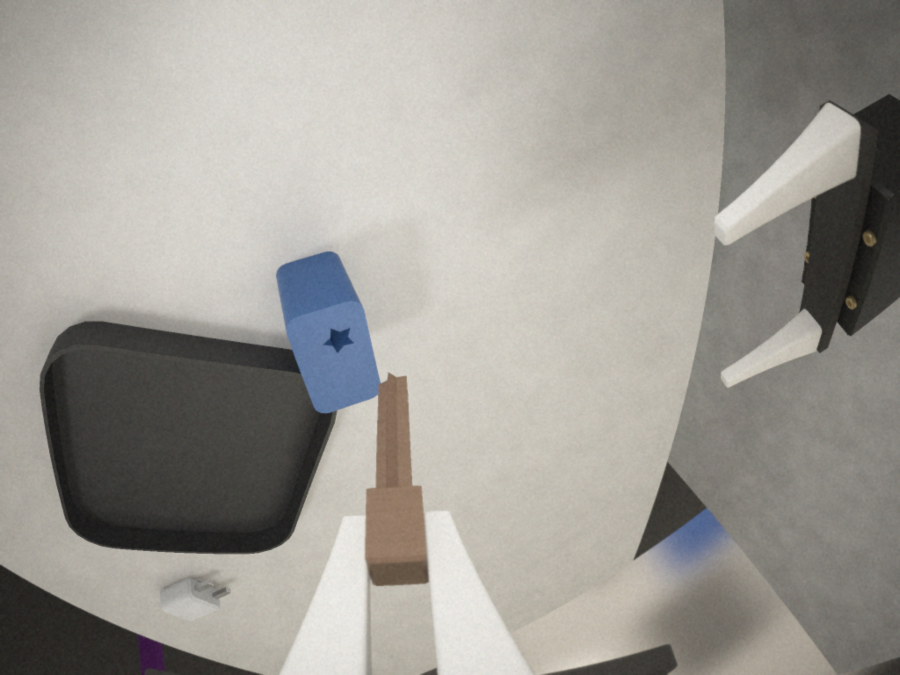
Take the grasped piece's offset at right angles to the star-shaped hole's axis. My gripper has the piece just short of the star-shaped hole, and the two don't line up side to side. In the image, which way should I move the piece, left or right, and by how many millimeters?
Left, 12.6 mm

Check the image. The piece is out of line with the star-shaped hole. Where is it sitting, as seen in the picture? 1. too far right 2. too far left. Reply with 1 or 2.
1

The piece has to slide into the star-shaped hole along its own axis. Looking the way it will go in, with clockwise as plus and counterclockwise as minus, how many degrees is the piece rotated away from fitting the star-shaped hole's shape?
+5°

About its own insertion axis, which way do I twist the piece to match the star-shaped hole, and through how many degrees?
Counterclockwise, through 5 degrees.

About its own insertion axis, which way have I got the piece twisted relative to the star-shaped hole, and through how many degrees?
Clockwise, through 5 degrees.

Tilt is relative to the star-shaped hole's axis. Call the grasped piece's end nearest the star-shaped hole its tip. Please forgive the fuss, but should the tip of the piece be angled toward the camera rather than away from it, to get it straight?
Yes

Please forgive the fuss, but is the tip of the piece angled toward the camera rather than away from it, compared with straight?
No

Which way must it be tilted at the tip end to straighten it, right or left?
left

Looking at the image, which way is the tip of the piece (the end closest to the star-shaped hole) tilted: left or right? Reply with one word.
right
